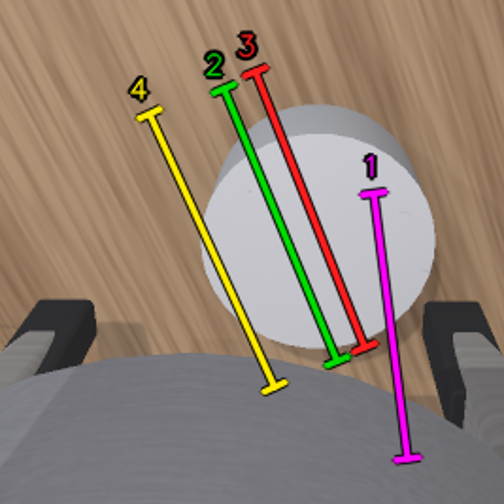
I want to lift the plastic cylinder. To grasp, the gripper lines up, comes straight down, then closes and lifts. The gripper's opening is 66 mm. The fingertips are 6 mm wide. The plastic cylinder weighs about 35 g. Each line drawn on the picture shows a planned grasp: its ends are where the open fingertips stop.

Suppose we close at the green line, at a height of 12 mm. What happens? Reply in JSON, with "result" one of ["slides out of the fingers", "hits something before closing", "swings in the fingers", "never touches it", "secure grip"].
{"result": "secure grip"}
